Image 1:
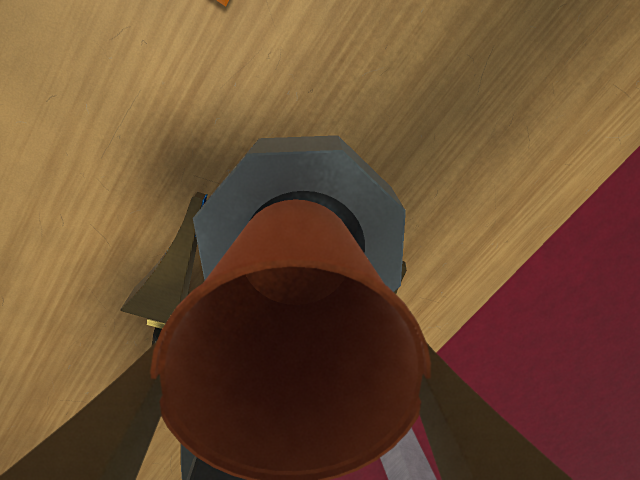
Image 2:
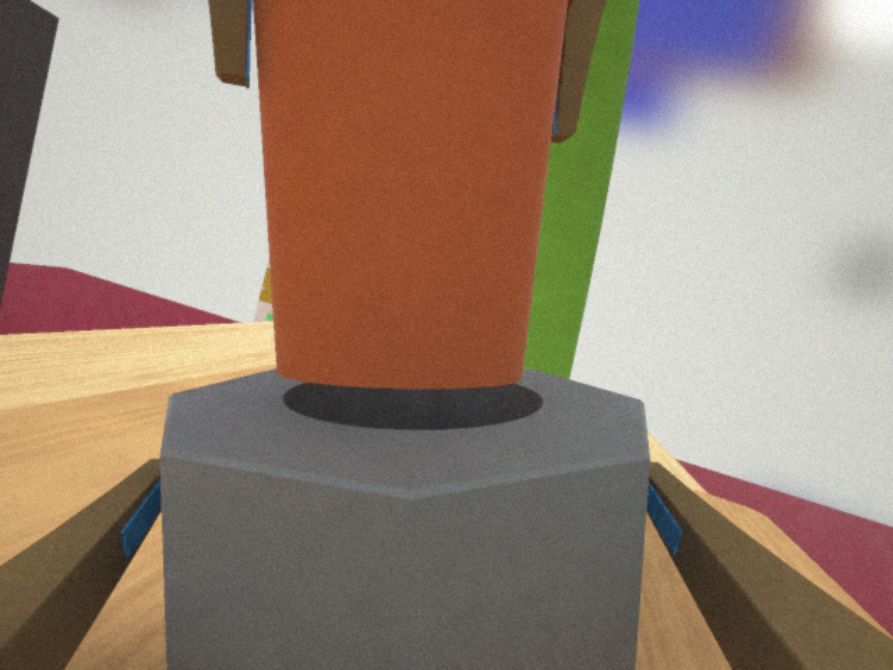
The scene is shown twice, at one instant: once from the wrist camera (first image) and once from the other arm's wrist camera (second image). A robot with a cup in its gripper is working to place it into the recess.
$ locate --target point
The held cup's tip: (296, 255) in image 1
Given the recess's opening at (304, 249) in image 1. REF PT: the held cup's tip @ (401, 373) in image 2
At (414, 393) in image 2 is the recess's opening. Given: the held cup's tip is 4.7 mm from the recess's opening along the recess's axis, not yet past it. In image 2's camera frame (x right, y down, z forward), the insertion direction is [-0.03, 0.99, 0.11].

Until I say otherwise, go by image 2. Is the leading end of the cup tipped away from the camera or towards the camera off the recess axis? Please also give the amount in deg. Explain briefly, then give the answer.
Leading end at (401, 373)
50 mm back along its center line: (408, 132)
If it were straight, that would be at (406, 125)
The difference has a component of 5.7 px away from the camera
At about 1.36 px/mm, that's 5.7 / 1.36 = 4.2 mm
Its rear end leans asin(4.2 / 50) = 5° that way, so its leading end points towards the camera
Final answer: 5° towards
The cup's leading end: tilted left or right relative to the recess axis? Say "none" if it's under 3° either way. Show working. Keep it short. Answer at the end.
Leading end at (401, 373)
50 mm back along its center line: (408, 132)
If it were straight, that would be at (406, 125)
The difference has a component of 2.6 px right
At about 4.94 px/mm, that's 2.6 / 4.94 = 0.5 mm
Its rear end leans asin(0.5 / 50) = 1° that way, so its leading end points left
Final answer: none
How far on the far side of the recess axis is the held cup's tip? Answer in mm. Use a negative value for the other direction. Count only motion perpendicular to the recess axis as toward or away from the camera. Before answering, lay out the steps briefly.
Image 2: leading end at (401, 373), recess at (414, 393)
Image 1: leading end at (296, 255), recess at (304, 249)
Let g be the gap along the axis, d the offset away from image 2's camera, and s the offset to the right in image 2
s ≈ -2.9 mm
In image 2 it looks 4.2 mm out along the axis: 0.98 g + 0.22 d = 4.2
In image 1 it looks 2.9 mm out along the axis: 0.45 g - 0.86 d + 0.25 s = 2.9
Solving: g = 4.7 mm, d = -1.8 mm
Final answer: -1.8
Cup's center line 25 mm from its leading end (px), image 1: (295, 281)
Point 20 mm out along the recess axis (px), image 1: (302, 271)
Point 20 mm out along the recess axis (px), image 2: (416, 300)
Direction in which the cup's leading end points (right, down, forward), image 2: [-0.03, 1.00, 0.02]
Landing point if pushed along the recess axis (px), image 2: (401, 395)
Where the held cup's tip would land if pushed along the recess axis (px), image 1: (296, 250)
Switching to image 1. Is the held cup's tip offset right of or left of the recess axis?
Left
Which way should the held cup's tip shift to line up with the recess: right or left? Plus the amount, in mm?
3.2 mm right
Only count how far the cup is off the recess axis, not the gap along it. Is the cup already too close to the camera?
No
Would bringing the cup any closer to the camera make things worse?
No
